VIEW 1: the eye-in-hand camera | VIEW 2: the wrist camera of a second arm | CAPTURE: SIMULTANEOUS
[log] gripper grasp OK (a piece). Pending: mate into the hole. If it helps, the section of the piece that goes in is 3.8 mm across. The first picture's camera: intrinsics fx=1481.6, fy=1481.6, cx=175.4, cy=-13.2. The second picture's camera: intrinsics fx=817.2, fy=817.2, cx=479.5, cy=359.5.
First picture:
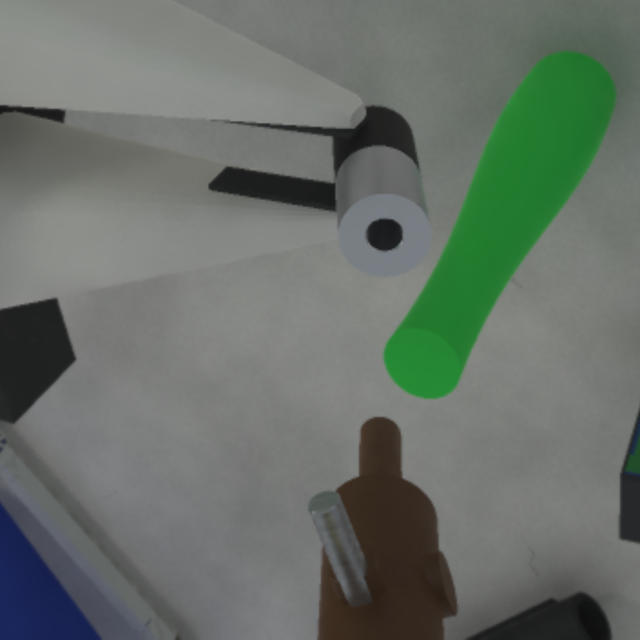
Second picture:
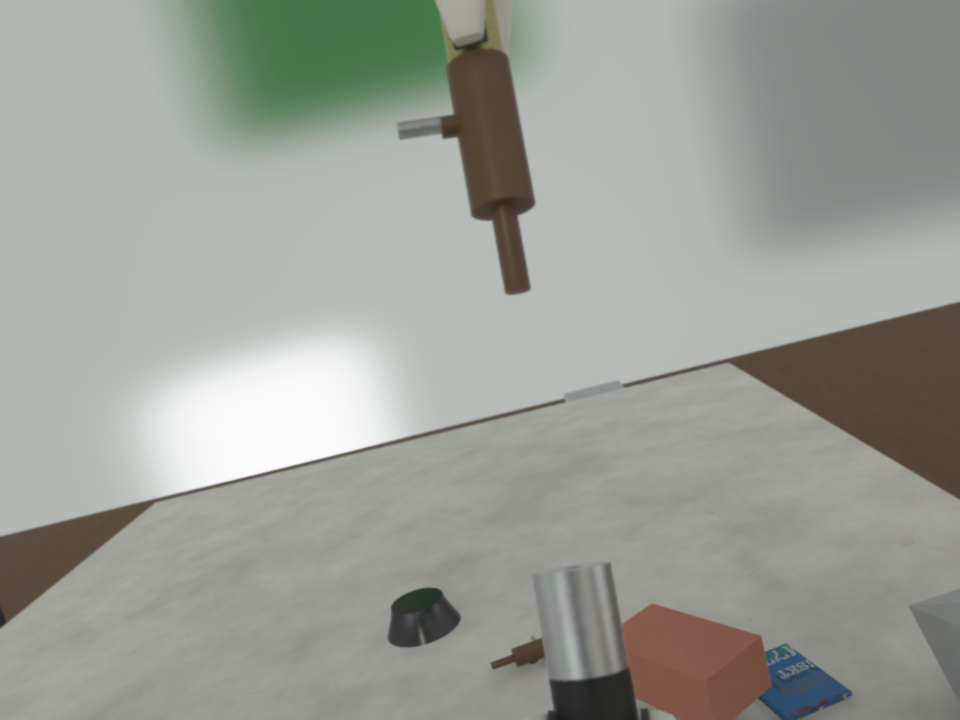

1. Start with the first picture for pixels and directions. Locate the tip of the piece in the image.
[380, 433]

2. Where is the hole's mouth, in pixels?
[384, 235]

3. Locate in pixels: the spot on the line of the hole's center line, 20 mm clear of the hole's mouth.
[396, 325]

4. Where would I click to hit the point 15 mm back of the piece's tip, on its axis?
[380, 541]

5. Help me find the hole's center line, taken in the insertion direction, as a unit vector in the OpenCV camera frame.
[0.07, -0.31, 0.95]

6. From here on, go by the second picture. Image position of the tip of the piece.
[518, 291]

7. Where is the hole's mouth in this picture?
[570, 567]

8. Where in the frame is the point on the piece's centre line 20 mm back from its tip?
[494, 160]

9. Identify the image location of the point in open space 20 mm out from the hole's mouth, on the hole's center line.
[546, 424]

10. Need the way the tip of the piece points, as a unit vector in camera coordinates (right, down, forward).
[0.17, 0.98, -0.15]

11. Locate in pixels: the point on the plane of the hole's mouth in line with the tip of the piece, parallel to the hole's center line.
[565, 569]

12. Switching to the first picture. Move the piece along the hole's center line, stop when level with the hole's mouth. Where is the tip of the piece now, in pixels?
[361, 234]

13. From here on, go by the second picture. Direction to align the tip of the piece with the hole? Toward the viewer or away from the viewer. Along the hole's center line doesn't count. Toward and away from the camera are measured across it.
away

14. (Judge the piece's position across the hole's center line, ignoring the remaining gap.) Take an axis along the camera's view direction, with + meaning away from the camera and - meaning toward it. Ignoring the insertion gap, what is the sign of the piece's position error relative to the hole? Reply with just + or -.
-

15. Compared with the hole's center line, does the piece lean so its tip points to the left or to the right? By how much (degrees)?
0 degrees

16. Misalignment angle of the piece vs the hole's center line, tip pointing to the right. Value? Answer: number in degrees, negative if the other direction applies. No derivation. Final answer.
0

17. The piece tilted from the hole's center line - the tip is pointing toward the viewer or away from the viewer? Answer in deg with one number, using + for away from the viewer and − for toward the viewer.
3

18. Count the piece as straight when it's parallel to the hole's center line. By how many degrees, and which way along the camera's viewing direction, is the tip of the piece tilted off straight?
3° away from the camera
